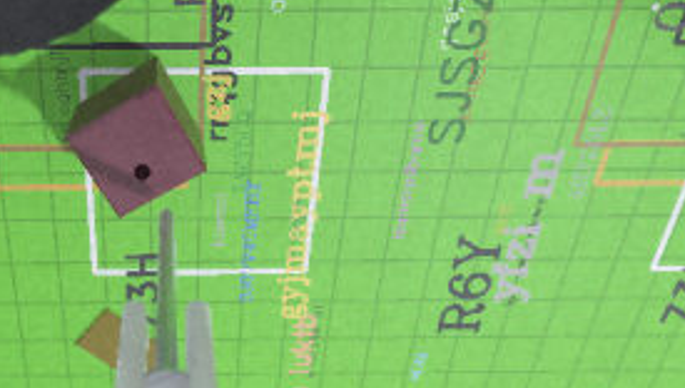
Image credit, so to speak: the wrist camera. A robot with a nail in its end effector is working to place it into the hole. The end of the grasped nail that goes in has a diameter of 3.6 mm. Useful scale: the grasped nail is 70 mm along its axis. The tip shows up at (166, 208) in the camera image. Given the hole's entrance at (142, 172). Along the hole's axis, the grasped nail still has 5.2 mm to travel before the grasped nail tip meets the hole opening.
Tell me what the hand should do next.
Shift the nail 5.8 mm left and 6.7 mm toward the camera. Then guide it straight in.
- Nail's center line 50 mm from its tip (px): (166, 321)
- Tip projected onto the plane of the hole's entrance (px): (166, 199)
